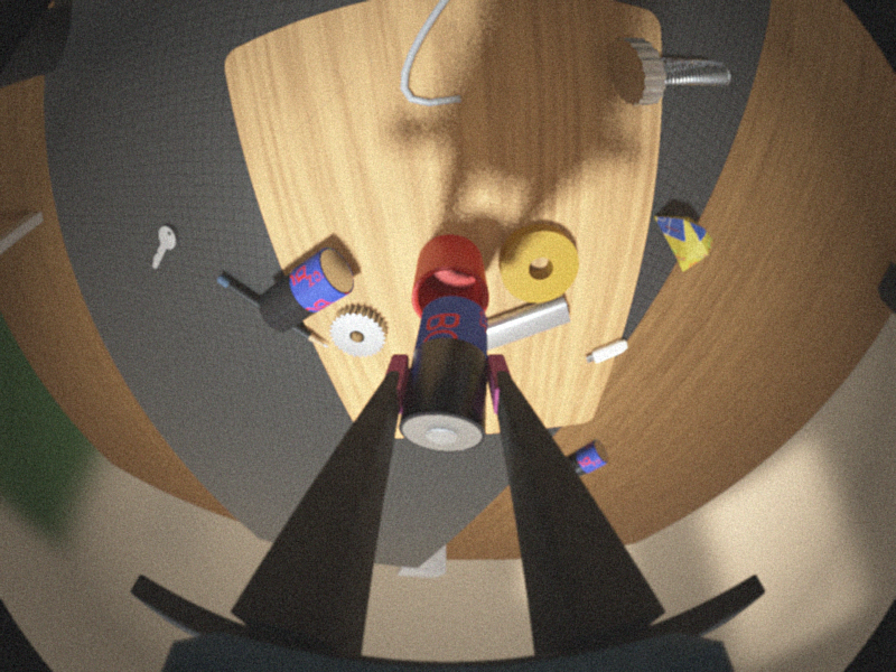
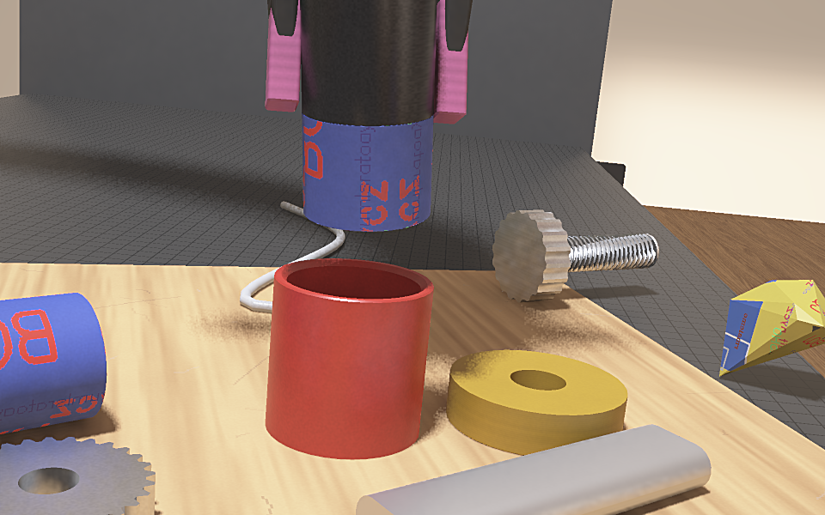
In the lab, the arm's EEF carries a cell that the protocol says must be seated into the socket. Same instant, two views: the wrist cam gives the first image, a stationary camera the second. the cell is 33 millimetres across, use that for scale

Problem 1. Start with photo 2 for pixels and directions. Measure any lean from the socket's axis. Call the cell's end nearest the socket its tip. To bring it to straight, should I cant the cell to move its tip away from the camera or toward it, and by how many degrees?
Tip toward the camera, 7°
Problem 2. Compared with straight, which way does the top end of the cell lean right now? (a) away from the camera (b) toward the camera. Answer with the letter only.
b
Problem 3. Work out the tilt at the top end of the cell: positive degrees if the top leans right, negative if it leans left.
-4°
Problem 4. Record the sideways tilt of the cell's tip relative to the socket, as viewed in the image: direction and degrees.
Right, 4°
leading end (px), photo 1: (454, 321)
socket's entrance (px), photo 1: (450, 300)
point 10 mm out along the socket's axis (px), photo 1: (450, 311)
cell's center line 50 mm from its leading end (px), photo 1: (444, 410)
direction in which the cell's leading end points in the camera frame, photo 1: [0.09, -0.72, 0.69]
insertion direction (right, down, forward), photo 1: [0.00, -0.65, 0.76]
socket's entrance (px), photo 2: (354, 278)
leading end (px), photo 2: (367, 212)
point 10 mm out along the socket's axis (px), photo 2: (357, 241)
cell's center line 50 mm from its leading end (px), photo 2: (368, 15)
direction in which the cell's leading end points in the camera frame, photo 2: [-0.02, 0.94, 0.35]
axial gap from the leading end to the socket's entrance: 18.0 mm
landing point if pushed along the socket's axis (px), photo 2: (361, 278)
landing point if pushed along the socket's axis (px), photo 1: (453, 301)
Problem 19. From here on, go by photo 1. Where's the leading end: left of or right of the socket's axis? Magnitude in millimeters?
right, 1.7 mm
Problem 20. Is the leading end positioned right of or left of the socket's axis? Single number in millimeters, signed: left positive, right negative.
-1.7
